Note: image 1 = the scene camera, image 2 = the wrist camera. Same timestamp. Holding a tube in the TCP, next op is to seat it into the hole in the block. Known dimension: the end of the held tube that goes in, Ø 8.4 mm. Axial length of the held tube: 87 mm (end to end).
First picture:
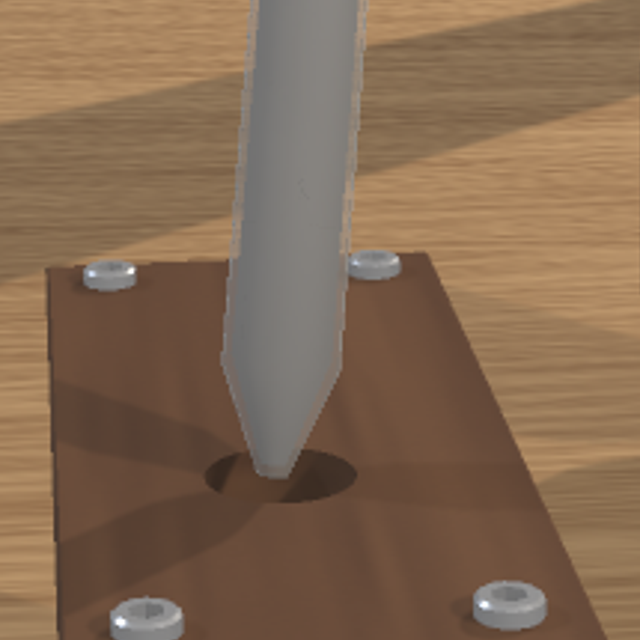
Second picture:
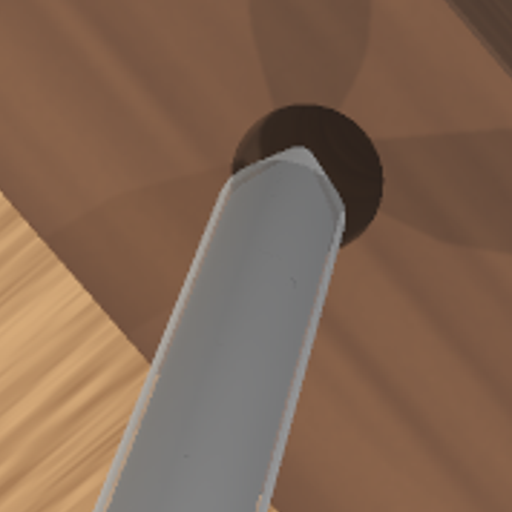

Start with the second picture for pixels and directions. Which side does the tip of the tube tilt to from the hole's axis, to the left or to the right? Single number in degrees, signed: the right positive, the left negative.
-5
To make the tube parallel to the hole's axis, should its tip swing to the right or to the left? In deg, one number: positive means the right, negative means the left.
+5
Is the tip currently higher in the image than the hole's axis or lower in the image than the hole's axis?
Higher
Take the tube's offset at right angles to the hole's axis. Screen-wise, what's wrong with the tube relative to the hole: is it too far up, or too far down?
It's too far up on the screen.
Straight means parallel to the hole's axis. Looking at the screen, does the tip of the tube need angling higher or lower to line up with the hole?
Lower
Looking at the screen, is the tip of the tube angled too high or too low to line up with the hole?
Too high
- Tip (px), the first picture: (272, 476)
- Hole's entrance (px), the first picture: (280, 475)
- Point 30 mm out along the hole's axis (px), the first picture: (272, 60)
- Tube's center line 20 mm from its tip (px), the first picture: (294, 190)
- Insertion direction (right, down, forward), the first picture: [0.02, 0.98, 0.18]
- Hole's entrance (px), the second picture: (307, 179)
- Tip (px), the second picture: (299, 159)
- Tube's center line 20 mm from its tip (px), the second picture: (244, 323)
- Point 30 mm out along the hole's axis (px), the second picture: (157, 301)
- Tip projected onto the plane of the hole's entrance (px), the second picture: (301, 158)
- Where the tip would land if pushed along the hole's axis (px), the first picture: (272, 482)
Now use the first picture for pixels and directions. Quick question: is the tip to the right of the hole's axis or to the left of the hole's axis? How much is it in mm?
1 mm left
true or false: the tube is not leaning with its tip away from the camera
true
